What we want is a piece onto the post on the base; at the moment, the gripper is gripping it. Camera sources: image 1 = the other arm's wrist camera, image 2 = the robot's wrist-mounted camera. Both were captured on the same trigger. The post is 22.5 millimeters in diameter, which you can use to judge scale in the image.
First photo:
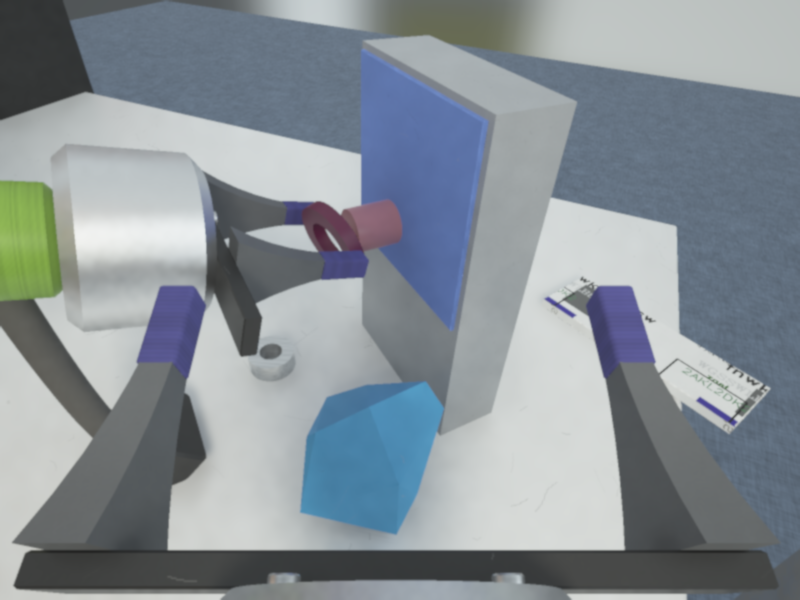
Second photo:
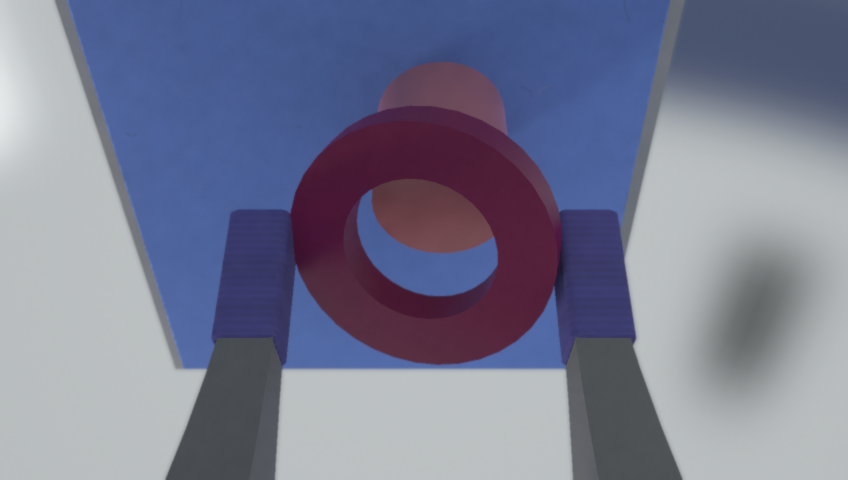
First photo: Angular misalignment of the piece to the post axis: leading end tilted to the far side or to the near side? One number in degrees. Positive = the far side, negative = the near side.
3

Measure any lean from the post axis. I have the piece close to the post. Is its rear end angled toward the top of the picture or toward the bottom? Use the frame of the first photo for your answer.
Bottom

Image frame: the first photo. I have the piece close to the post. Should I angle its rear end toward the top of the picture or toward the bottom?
Top

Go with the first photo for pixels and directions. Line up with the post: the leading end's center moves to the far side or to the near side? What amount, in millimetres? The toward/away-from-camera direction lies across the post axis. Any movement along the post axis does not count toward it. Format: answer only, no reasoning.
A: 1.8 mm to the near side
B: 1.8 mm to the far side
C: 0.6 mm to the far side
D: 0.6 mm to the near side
B
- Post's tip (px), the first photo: (349, 231)
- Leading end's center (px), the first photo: (338, 236)
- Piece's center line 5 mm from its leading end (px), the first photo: (330, 242)
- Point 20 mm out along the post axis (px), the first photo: (311, 240)
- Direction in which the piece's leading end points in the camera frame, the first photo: [0.73, -0.59, 0.36]
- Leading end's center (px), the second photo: (429, 231)
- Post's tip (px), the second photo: (443, 201)
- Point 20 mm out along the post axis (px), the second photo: (445, 294)
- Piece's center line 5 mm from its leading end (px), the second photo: (421, 246)
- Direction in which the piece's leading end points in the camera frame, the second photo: [0.24, -0.46, 0.85]
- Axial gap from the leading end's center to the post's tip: 6.8 mm
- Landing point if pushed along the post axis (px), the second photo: (429, 202)
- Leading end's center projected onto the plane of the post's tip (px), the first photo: (351, 233)

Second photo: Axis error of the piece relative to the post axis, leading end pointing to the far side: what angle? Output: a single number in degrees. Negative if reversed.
15

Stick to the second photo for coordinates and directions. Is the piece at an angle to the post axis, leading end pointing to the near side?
No
